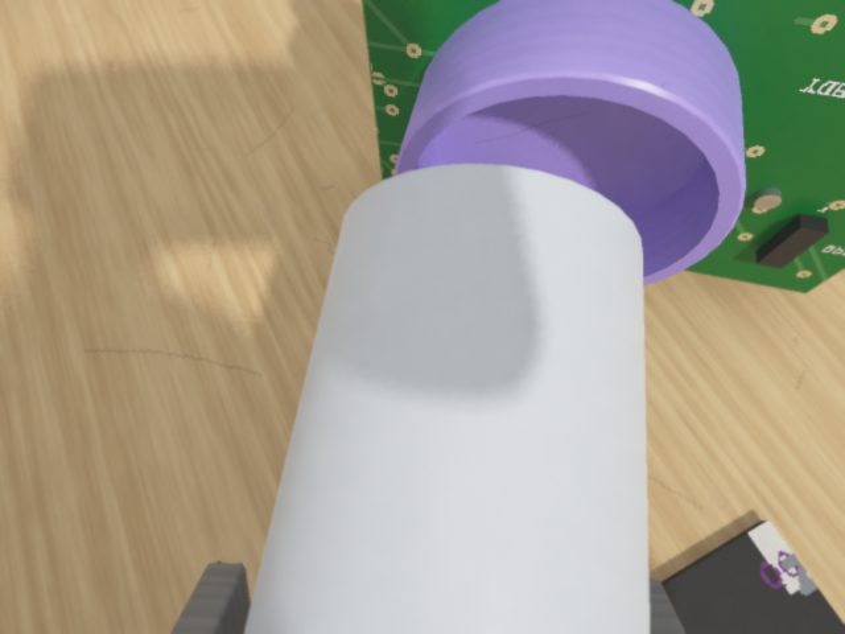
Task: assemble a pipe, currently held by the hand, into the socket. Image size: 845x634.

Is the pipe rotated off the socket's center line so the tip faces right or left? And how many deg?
Left, 4°
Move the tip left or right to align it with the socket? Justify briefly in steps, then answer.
Tip at (484, 259), socket at (551, 216)
Gap along the axis ≈ 10.8 mm
Pushed straight in, it lands at (500, 184)
Its miss has a component of 55.8 px left
Scale that way ≈ 8.19 px/mm
Offset = 55.8 / 8.19 = 6.8 mm
Answer: Right
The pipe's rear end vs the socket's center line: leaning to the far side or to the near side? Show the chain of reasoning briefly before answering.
If it were straight, the pipe would be seen about 58° from end-on
It's seen about 61° from end-on
Its rear end leans 61 - 58 = 3° to the far side, so its tip points to the near side
Answer: Far side
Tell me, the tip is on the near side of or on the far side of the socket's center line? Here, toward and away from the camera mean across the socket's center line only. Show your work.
Tip at (484, 259), socket at (551, 216)
Gap along the axis ≈ 10.8 mm
Pushed straight in, it lands at (500, 184)
Its miss has a component of 24.6 px to the near side
Scale that way ≈ 5.25 px/mm
Offset = 24.6 / 5.25 = 4.7 mm
Answer: Near side
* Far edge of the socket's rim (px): (533, 285)
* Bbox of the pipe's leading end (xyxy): [342, 163, 642, 316]
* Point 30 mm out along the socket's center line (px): (516, 451)
